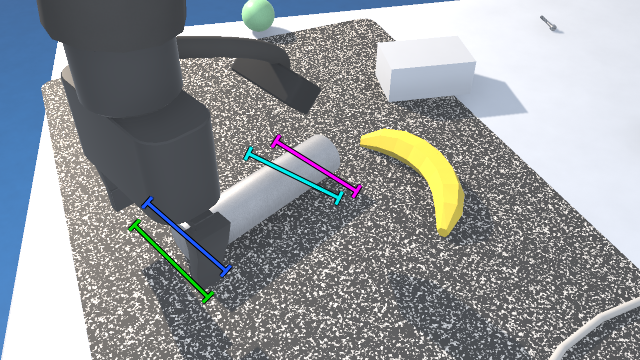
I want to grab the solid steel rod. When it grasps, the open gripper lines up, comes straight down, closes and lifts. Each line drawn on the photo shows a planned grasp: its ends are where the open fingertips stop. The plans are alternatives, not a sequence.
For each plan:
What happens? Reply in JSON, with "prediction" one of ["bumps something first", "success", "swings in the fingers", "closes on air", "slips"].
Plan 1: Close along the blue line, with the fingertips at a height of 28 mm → {"prediction": "slips"}
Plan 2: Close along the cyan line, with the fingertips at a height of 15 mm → {"prediction": "swings in the fingers"}
